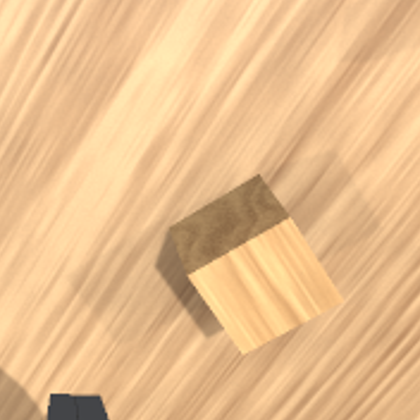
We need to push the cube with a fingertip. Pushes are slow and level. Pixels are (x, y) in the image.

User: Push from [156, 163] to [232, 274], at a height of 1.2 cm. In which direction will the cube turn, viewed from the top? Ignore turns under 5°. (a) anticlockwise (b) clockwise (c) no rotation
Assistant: a
